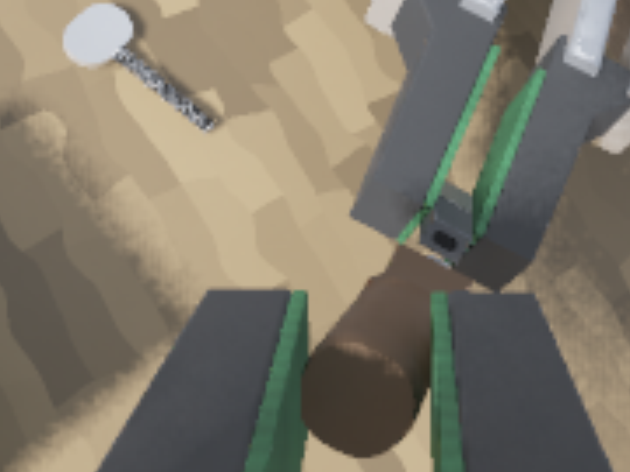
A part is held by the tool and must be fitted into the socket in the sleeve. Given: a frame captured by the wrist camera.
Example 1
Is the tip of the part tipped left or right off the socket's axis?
right

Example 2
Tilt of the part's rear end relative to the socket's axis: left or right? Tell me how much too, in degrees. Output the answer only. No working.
left, 7 degrees

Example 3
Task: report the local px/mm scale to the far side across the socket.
5.8

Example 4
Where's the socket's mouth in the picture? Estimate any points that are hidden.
(445, 241)

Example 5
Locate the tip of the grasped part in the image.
(436, 264)

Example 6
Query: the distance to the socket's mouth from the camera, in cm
16.2 cm

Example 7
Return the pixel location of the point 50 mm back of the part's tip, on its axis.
(368, 378)

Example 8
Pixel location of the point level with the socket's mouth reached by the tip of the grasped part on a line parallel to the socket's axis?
(438, 249)

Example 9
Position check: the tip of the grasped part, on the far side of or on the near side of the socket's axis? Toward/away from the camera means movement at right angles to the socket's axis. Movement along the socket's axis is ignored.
far side

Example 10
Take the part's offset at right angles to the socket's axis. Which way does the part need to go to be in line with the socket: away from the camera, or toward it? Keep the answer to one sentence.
It needs to go toward the camera.

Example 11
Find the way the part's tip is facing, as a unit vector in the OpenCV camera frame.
[0.22, -0.16, 0.96]

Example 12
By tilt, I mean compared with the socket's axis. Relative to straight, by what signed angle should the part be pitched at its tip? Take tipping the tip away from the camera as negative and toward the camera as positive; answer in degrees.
+4°

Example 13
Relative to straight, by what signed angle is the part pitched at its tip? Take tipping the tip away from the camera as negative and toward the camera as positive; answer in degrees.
-4°

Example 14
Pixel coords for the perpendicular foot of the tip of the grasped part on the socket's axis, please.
(443, 256)

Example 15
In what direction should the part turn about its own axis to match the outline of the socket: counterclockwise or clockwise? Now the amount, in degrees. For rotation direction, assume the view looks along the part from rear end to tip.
Unclear from this view: somewhere between 29 degrees clockwise and 5 degrees counterclockwise. I'd look again from closer, or from another side.

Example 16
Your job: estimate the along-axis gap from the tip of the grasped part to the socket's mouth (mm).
8 mm

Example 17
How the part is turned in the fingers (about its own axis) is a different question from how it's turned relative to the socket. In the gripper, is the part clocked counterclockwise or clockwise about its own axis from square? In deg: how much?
Unclear from this view: probably between 43 degrees clockwise and 10 degrees clockwise. I'd look again from closer, or from another side.
